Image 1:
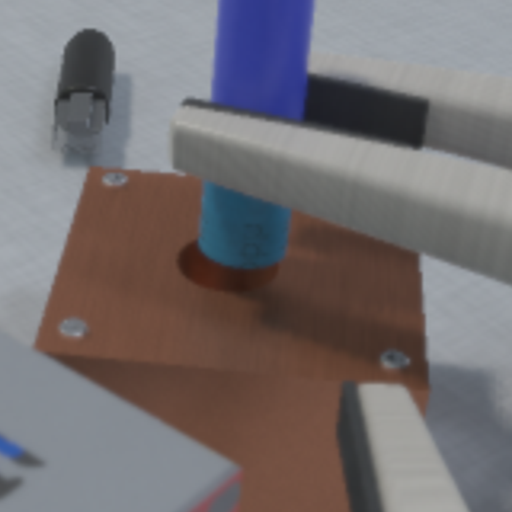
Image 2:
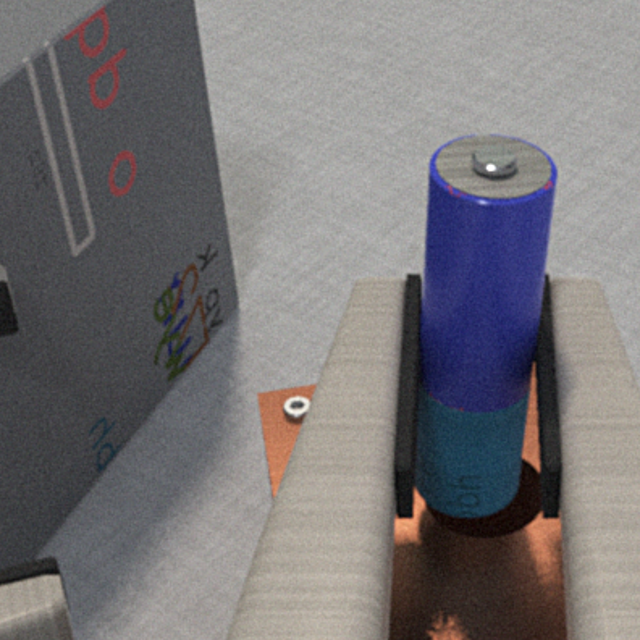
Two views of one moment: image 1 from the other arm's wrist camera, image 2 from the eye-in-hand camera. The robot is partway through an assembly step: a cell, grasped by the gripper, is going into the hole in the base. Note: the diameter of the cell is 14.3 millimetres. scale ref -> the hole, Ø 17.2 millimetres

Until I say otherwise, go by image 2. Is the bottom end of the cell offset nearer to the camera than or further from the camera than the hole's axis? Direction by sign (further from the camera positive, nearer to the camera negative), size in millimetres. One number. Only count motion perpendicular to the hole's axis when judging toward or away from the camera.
-2.9
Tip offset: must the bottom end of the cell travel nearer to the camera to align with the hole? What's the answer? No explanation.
no
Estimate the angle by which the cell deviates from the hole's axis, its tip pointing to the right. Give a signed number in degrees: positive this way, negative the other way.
-3.9
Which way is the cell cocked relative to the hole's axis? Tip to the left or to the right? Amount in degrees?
3.9° left
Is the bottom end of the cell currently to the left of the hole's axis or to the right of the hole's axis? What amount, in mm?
2.6 mm left
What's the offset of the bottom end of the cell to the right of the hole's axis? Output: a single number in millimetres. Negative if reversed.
-2.6
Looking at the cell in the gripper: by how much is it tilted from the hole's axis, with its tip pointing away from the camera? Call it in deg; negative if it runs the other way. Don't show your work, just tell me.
0.0
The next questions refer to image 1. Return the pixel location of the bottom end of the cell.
(242, 247)
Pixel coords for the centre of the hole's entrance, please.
(228, 262)
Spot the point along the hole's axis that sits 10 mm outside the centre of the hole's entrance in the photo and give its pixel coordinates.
(232, 211)
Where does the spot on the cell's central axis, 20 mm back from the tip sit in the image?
(253, 136)
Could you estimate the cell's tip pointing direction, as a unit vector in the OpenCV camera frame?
[-0.04, 0.79, 0.62]
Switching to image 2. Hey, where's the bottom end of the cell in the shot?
(465, 480)
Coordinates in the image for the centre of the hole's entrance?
(484, 491)
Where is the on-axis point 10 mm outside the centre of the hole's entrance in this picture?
(485, 440)
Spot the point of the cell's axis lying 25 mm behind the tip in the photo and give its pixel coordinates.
(478, 338)
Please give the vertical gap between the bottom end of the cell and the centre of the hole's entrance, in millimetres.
5.3
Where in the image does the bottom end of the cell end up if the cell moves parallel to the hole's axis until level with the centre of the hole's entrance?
(465, 507)
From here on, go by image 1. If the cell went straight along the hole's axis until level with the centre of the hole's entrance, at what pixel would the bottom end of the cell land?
(240, 274)
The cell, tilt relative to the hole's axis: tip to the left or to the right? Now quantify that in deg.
0.9° left
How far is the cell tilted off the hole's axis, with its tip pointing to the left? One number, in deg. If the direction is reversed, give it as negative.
0.9
